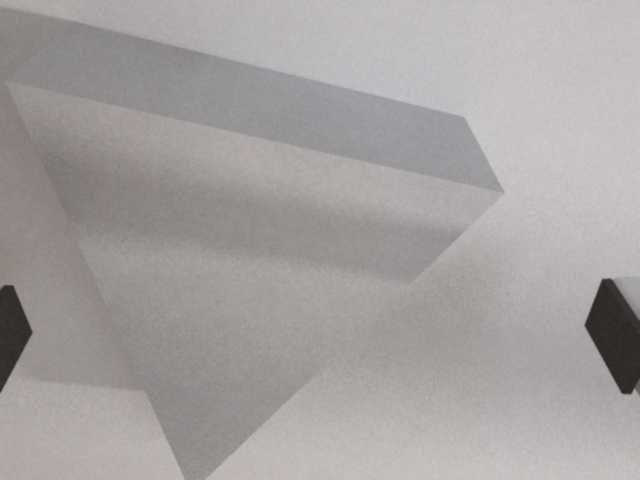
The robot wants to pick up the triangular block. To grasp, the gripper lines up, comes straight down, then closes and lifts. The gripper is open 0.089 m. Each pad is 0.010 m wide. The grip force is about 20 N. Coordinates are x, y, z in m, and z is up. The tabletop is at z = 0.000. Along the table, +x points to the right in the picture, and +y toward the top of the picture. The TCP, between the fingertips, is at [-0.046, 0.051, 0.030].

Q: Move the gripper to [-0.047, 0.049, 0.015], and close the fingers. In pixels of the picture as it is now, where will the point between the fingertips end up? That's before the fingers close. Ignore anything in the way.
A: [305, 254]

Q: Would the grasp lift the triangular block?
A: Yes
